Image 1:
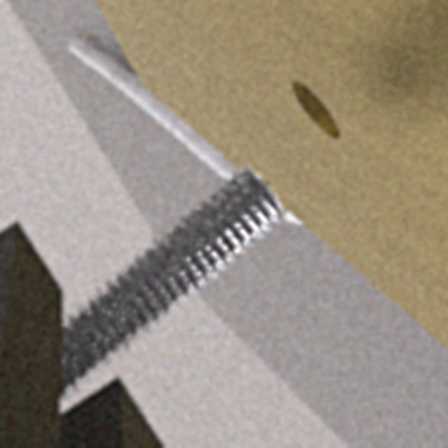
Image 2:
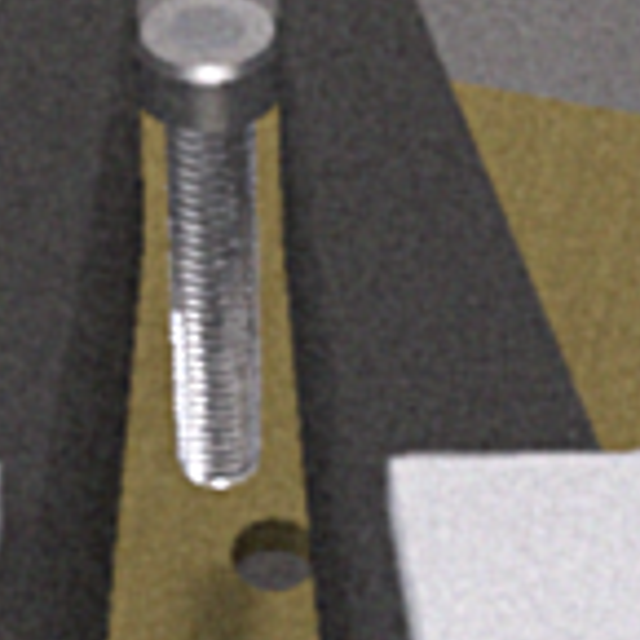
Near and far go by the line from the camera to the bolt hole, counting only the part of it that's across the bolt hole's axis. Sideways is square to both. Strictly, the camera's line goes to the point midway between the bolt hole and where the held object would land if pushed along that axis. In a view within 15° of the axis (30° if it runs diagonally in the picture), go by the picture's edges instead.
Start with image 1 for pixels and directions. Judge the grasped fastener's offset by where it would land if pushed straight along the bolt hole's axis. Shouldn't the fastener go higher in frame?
Yes
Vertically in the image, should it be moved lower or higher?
Higher
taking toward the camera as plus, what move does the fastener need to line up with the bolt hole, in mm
+3.6 mm
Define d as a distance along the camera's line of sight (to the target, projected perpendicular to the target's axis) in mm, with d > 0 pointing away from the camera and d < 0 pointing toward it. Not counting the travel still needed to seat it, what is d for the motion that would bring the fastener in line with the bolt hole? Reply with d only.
-3.6
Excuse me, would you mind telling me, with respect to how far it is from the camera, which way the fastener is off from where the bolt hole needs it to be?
Too far from the camera
